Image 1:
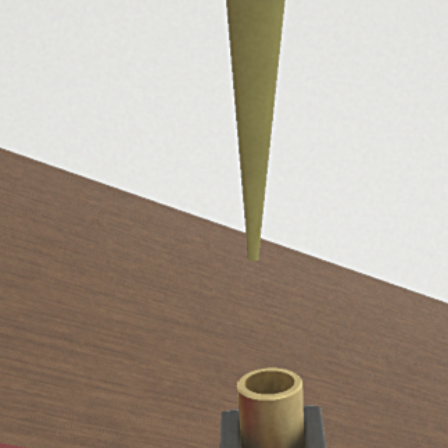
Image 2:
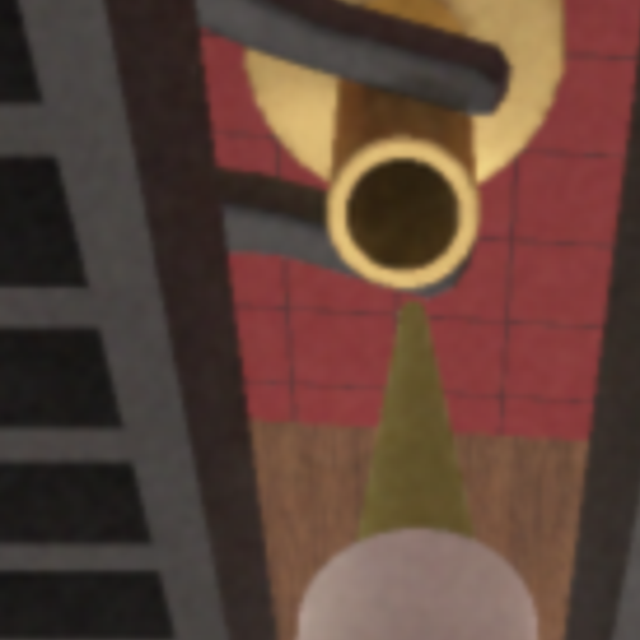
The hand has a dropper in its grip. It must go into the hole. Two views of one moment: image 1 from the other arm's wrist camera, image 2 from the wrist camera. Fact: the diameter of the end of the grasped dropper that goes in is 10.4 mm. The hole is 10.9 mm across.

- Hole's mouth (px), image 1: (269, 382)
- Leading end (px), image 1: (253, 259)
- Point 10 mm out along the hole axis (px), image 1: (267, 339)
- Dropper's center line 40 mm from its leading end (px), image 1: (255, 29)
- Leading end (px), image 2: (413, 311)
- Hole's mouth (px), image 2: (402, 215)
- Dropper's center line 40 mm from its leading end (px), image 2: (416, 572)
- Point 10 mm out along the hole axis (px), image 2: (402, 255)
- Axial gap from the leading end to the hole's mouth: 27.3 mm
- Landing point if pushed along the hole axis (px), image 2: (413, 196)
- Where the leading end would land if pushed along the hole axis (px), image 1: (260, 381)
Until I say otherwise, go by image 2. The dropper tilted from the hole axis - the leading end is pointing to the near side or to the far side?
Near side
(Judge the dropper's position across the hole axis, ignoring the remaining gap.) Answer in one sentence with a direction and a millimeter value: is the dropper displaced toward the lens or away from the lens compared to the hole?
It is displaced 1.8 mm toward the lens.
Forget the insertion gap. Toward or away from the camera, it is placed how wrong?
Too much toward the camera
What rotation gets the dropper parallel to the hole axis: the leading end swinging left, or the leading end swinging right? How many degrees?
0 degrees
